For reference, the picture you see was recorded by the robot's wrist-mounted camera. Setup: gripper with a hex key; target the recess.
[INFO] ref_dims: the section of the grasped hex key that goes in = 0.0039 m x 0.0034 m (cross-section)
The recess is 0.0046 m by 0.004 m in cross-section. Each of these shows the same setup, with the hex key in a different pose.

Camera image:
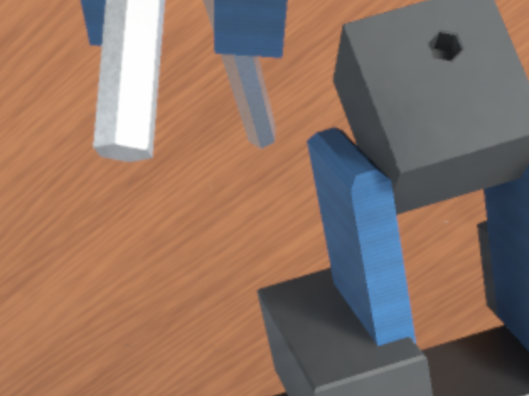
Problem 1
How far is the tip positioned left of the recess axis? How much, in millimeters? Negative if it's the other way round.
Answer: 21.1
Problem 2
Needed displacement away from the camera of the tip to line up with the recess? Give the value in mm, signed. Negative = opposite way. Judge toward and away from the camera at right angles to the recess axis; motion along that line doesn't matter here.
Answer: 20.1
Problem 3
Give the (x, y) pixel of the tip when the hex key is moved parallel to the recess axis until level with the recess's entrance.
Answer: (261, 146)

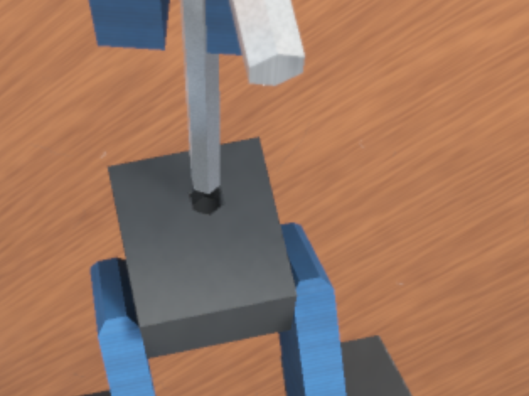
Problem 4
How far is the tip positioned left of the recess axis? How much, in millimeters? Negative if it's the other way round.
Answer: 0.0
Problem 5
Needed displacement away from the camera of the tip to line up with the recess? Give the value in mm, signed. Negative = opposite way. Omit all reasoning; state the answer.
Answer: -0.1
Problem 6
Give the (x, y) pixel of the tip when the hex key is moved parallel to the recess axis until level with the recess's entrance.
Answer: (206, 197)
